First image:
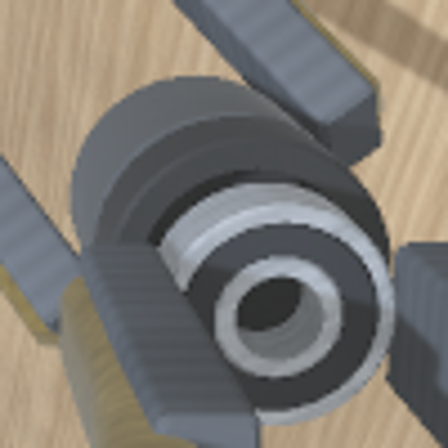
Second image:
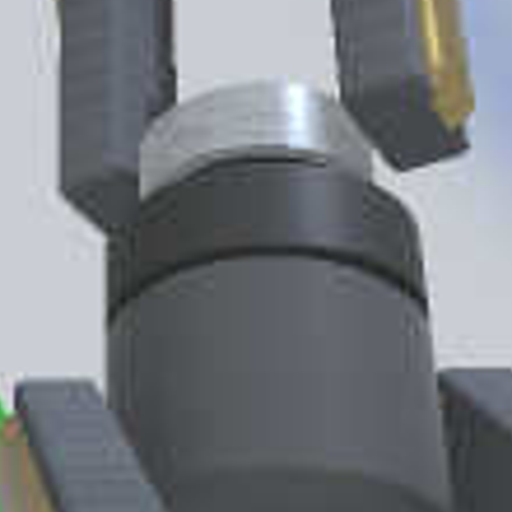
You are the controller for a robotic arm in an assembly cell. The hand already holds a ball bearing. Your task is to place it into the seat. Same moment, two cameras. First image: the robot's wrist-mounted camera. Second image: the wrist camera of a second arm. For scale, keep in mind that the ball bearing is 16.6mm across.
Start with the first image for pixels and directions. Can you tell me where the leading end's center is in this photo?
(259, 291)
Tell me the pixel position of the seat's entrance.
(249, 276)
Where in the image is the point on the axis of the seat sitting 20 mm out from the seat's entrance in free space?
(323, 380)
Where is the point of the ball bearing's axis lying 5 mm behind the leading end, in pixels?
(276, 315)
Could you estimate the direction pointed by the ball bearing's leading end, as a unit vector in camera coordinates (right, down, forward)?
[0.00, -0.24, 0.97]
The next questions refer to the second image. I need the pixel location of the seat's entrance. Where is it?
(258, 248)
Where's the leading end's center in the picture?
(256, 213)
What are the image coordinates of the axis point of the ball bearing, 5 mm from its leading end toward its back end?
(253, 157)
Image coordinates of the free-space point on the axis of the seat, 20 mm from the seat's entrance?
(245, 35)
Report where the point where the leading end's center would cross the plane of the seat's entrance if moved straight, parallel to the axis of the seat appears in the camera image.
(258, 249)
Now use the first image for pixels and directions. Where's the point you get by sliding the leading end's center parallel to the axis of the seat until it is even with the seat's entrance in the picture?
(249, 277)
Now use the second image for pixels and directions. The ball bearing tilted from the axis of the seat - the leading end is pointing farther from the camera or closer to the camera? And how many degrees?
0°
